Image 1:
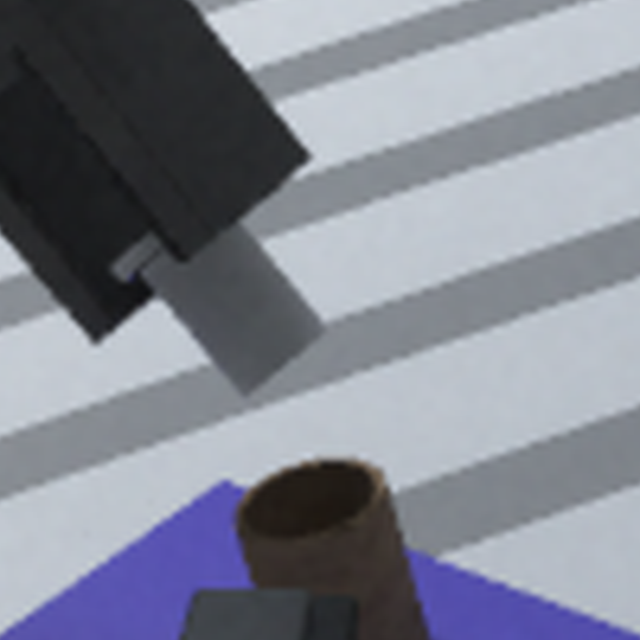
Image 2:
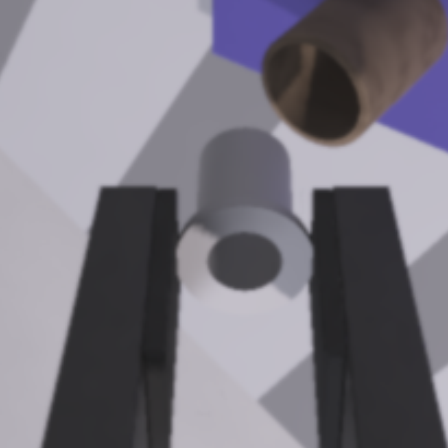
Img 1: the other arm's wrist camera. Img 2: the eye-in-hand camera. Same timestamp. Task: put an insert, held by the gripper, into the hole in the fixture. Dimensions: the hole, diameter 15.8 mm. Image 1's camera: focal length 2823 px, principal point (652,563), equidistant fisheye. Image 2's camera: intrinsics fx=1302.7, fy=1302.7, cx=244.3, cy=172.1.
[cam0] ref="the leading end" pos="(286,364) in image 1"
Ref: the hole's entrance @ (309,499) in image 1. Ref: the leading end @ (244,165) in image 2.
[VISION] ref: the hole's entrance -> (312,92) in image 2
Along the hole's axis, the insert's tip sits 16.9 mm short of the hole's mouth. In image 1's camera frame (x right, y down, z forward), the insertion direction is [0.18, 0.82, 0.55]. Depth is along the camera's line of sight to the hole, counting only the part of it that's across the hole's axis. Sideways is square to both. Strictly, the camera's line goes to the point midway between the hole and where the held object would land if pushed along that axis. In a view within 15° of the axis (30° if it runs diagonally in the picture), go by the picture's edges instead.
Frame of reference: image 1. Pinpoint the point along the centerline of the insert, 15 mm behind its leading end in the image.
(201,260)
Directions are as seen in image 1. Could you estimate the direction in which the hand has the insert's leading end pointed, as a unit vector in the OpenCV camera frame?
[0.62, 0.77, 0.15]
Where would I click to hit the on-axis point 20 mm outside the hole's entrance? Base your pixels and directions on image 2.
(231,165)
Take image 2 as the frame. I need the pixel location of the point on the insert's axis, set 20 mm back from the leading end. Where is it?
(244,258)
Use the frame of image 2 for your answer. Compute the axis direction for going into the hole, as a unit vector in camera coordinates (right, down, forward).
[0.57, -0.52, 0.64]
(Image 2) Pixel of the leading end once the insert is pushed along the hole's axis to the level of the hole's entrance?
(312,105)
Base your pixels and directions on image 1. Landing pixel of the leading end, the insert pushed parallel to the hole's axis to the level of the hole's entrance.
(322,489)
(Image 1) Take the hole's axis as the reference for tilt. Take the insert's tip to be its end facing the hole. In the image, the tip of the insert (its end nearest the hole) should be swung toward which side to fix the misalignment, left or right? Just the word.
left
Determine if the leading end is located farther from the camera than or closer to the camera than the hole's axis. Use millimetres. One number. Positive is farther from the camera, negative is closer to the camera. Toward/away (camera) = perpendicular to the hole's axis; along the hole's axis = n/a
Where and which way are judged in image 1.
1.3
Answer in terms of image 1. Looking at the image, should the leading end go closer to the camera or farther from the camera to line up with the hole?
Closer
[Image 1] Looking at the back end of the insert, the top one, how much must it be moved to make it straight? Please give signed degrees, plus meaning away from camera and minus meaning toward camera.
-27°
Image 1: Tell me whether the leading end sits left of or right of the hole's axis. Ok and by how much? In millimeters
Right, 1.7 mm
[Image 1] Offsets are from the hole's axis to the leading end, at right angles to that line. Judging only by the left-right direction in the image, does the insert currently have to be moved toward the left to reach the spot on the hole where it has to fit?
Yes
